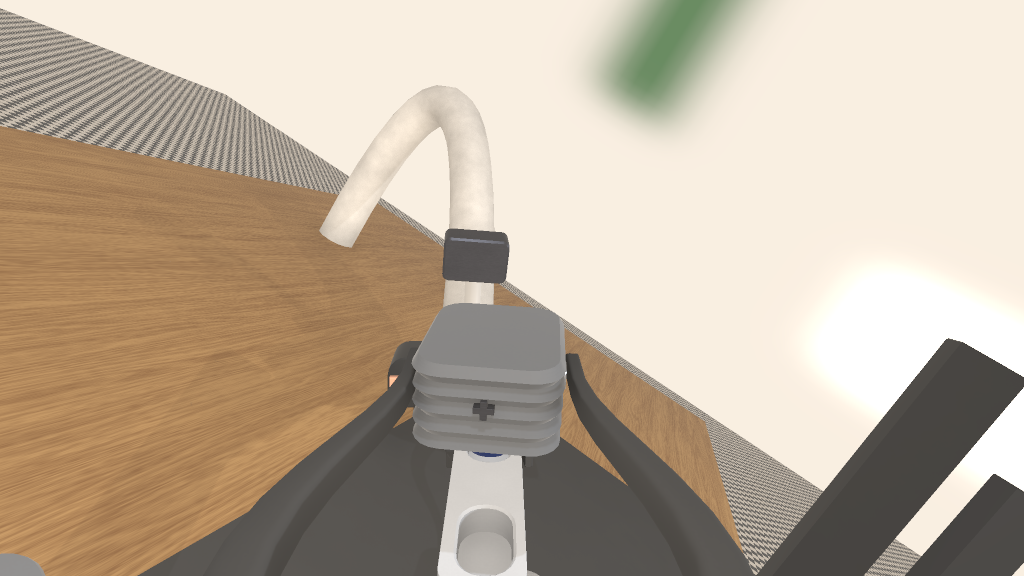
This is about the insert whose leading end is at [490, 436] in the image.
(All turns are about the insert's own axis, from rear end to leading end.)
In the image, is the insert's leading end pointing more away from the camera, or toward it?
away

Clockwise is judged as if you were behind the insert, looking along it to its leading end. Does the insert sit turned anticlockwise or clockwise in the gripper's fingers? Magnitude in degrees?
5° clockwise

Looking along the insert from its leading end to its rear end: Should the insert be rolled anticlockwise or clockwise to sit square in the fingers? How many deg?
5° clockwise
